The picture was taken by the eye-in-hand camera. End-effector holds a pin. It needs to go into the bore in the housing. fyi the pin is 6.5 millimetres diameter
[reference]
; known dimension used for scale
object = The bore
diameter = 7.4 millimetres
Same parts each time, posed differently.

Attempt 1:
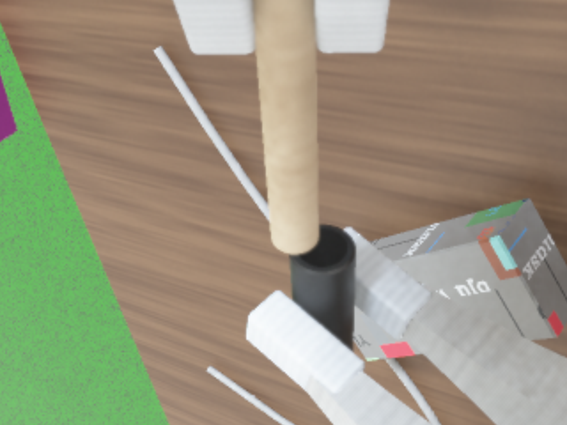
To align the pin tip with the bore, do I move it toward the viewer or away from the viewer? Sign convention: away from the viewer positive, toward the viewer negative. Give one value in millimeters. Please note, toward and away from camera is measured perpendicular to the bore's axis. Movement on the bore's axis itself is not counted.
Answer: 4.6
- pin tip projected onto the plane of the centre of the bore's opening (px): (297, 273)
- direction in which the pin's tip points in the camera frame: [0.00, 0.58, 0.81]

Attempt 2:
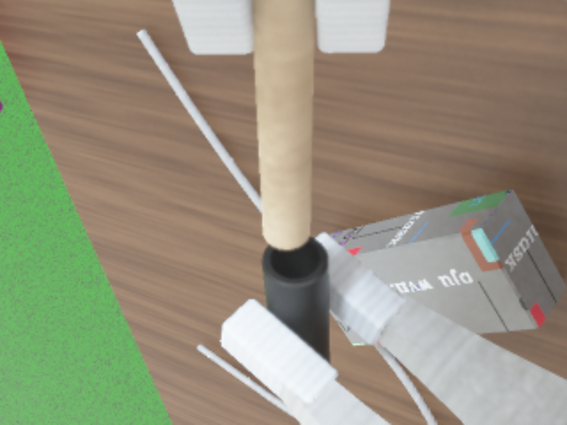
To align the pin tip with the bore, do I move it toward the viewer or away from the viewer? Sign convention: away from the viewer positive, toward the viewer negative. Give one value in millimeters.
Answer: 2.1
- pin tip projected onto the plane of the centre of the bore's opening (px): (289, 270)
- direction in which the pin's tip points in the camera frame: [-0.03, 0.56, 0.83]

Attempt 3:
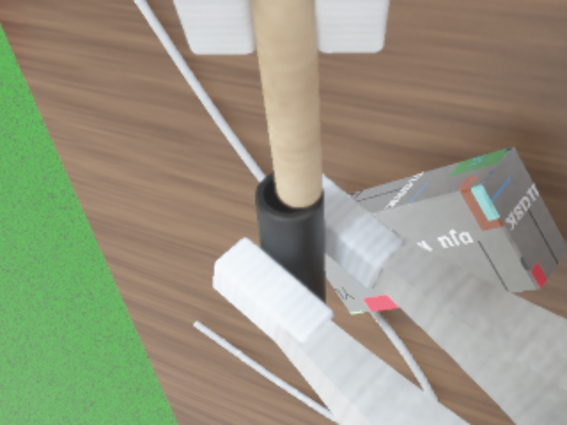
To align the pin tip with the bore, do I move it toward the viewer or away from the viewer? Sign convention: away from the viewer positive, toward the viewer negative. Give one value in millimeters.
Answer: -0.2
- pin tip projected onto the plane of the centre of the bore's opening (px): (299, 191)
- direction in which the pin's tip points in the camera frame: [0.01, 0.34, 0.94]

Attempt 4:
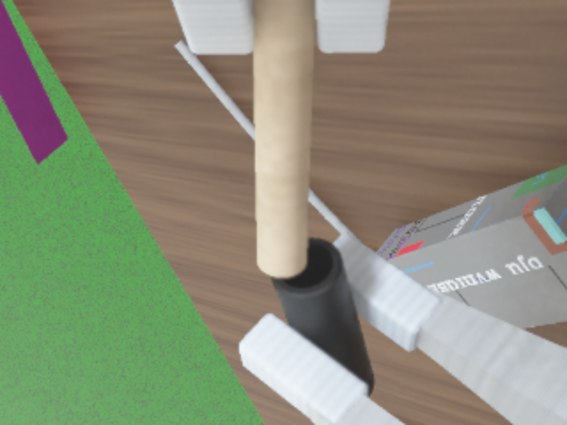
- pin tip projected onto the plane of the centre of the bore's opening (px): (284, 269)
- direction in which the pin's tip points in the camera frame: [-0.04, 0.71, 0.70]

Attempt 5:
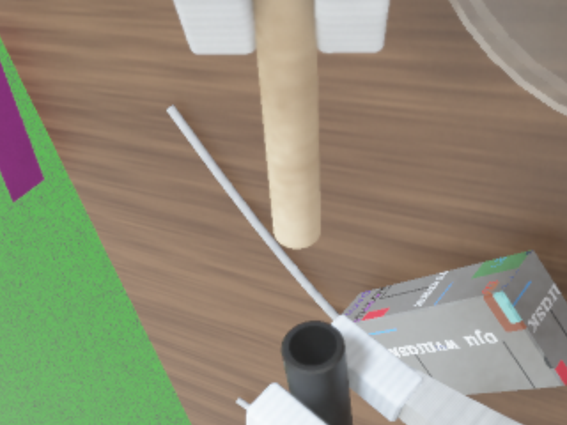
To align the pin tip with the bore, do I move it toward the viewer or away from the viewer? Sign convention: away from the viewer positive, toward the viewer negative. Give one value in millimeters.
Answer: -4.7
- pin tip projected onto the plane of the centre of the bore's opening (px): (311, 320)
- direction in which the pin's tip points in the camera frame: [0.01, 0.56, 0.83]

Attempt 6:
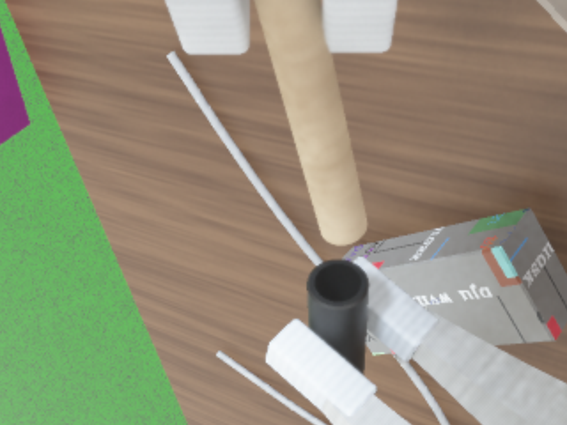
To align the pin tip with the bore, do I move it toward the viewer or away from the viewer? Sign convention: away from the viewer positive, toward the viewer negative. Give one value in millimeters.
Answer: 4.6
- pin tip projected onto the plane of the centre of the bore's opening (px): (342, 307)
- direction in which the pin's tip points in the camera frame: [0.17, 0.54, 0.82]

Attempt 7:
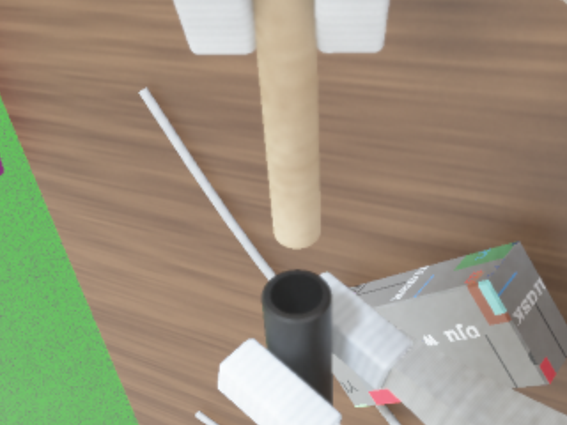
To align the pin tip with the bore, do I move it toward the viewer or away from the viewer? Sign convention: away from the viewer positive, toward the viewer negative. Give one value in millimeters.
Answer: -4.9
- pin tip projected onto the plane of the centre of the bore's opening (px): (299, 267)
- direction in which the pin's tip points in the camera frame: [0.01, 0.56, 0.83]

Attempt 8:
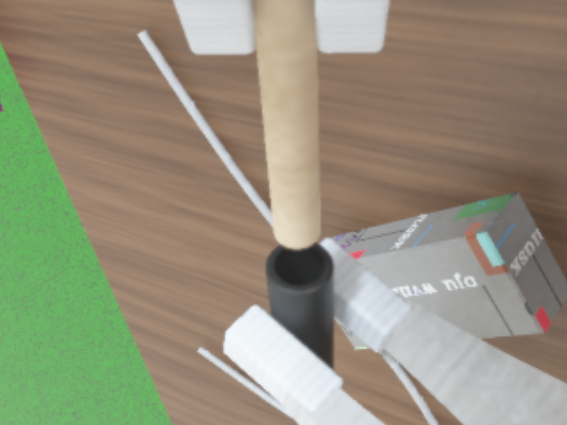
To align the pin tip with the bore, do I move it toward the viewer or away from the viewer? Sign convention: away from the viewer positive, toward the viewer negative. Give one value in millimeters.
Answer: 0.0
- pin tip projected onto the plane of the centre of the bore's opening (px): (299, 264)
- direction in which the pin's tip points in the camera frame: [0.01, 0.56, 0.83]
